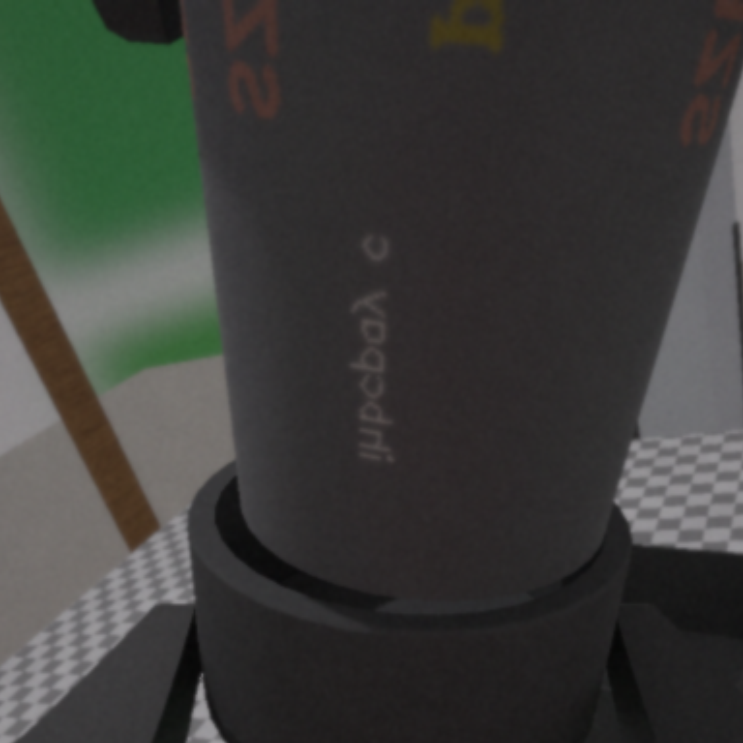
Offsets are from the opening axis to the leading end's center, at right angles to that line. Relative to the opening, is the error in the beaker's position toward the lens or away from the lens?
Toward the lens

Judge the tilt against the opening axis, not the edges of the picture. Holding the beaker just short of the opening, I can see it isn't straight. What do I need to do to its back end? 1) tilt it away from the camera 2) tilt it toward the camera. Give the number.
1

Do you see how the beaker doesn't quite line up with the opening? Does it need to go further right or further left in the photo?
It needs to go further left.

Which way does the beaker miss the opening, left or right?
right
